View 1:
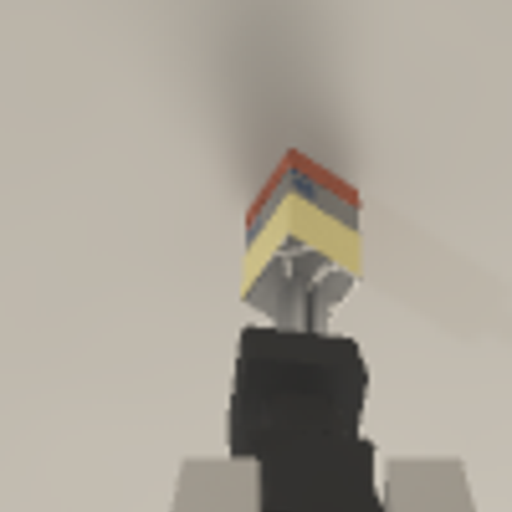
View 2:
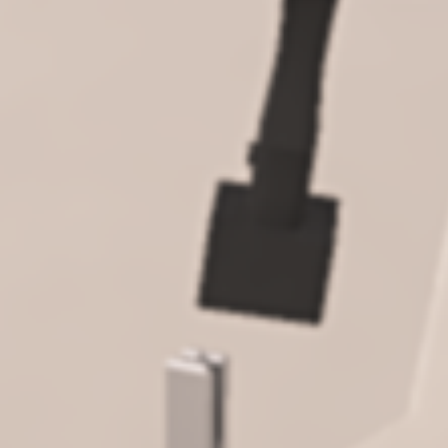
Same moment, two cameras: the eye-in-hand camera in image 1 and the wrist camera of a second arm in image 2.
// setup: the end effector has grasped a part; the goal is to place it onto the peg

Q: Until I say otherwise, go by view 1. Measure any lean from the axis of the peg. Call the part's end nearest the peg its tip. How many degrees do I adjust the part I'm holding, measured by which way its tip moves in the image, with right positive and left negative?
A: 6°
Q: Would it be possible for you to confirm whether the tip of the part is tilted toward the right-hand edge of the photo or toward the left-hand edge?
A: It is tilted toward the left-hand edge.
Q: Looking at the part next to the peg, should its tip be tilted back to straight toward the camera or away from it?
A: Its tip should be tilted back toward the camera.
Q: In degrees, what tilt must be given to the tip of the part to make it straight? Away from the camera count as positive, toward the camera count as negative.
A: -7°
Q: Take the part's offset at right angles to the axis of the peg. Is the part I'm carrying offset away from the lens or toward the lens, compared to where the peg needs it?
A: It's offset toward the lens.
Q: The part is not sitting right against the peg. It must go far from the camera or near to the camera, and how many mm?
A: Far from the camera, by 7 mm.
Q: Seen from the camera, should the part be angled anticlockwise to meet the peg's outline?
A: No
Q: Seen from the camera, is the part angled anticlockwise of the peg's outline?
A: Yes
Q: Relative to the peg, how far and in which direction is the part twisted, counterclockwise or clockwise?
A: It's twisted 24° counterclockwise.
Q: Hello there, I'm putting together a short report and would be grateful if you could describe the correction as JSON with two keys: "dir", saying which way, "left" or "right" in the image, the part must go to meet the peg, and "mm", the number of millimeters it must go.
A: {"dir": "right", "mm": 1}
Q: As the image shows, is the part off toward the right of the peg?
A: No
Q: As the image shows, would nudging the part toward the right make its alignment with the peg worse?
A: No
